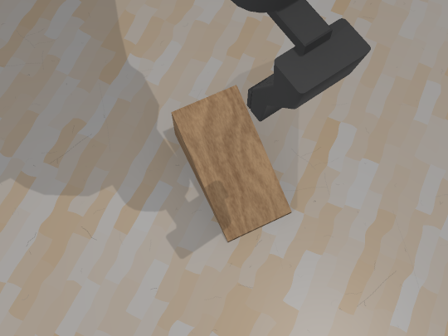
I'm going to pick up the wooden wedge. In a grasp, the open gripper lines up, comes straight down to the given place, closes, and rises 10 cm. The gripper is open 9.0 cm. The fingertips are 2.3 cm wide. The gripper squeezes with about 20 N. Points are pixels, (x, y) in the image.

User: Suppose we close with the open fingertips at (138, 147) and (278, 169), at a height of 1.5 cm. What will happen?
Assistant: It slips out of the fingers as they lift.
